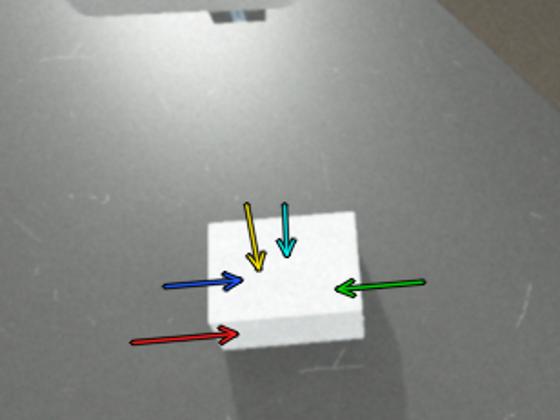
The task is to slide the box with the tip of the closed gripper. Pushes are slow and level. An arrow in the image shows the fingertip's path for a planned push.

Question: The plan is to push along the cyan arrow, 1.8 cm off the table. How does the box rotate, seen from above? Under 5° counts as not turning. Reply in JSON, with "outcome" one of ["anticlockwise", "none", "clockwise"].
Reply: {"outcome": "none"}
